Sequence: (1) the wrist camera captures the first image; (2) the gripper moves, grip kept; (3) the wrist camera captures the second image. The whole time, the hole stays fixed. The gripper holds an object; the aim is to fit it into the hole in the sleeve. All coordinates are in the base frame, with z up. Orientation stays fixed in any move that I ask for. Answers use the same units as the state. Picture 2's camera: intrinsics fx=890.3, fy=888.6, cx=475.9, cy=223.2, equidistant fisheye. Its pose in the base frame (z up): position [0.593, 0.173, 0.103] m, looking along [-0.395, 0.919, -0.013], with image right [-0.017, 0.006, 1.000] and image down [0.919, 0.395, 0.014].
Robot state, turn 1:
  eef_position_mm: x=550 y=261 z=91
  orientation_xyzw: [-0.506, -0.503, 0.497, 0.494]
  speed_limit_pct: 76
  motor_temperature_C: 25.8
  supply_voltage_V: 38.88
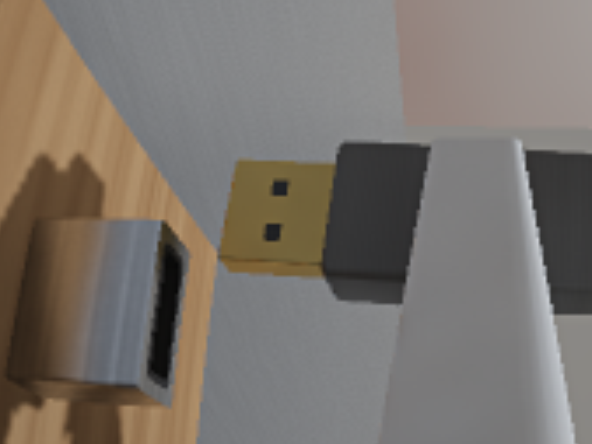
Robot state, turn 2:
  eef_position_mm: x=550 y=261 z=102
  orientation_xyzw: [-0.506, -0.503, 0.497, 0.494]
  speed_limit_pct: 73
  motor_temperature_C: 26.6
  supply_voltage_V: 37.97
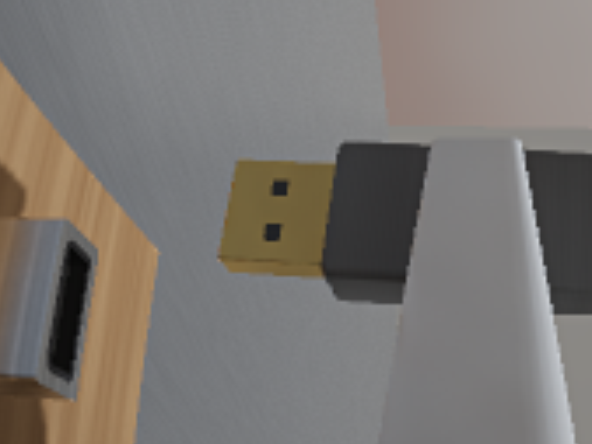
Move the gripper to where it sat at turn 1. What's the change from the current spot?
x=0 y=0 z=-11
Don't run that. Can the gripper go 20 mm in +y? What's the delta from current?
x=0 y=20 z=0
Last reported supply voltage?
37.97 V
